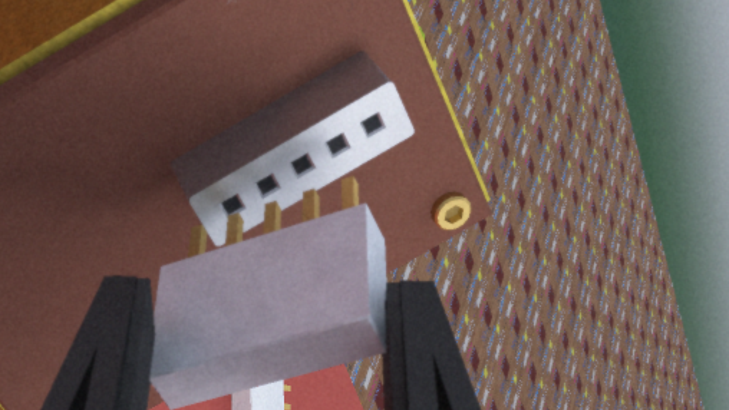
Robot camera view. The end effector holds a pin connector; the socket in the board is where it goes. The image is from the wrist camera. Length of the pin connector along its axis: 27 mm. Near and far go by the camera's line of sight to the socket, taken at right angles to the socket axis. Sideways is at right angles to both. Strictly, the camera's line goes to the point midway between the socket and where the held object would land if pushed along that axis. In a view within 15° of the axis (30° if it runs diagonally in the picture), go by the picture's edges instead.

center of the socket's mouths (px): (302, 165)
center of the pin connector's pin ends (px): (272, 206)
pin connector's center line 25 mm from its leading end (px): (265, 352)
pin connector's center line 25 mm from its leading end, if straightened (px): (344, 322)
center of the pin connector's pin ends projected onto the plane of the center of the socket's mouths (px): (262, 190)

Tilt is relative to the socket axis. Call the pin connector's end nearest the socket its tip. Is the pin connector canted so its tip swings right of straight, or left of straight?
Right

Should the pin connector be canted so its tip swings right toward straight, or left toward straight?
Left

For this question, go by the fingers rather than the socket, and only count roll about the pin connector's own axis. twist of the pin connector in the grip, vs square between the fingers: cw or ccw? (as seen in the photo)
ccw

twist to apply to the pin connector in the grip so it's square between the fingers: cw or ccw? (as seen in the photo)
cw

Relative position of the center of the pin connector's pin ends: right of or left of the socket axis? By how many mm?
left, 5.9 mm

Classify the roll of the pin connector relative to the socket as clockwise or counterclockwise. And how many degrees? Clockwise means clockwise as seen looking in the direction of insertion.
0°
